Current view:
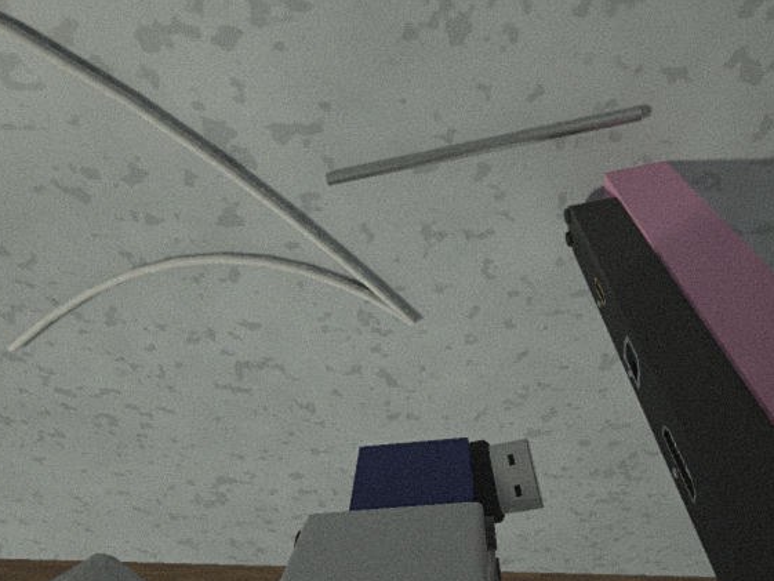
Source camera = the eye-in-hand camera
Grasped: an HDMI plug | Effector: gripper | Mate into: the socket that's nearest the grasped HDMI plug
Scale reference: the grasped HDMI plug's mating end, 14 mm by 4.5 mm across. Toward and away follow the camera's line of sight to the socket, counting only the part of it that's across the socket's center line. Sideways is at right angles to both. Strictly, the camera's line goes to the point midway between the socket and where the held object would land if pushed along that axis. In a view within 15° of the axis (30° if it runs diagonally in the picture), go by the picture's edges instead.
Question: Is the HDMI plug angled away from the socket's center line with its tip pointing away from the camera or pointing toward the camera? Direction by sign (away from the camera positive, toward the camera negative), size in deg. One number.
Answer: -6.1
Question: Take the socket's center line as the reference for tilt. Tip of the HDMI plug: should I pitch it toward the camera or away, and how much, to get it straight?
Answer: Away, 6.1°
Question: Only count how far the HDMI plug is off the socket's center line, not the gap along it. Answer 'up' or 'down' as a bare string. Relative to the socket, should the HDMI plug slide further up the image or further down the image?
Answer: down
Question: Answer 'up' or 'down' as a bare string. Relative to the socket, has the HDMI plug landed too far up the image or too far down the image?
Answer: up
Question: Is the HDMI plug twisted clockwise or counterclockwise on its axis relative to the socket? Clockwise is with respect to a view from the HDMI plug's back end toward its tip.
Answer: clockwise
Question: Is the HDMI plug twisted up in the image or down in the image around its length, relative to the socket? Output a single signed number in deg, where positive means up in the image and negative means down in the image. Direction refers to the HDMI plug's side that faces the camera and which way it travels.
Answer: -25.3
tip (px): [535, 471]
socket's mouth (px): [678, 459]
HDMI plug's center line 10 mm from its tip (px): [490, 480]
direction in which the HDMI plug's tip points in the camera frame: [0.94, -0.27, -0.21]
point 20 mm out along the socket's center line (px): [579, 471]
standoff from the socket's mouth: 29 mm
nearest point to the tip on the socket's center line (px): [536, 476]
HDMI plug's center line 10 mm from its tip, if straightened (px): [489, 477]
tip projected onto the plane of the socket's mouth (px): [675, 455]
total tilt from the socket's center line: 6.8°
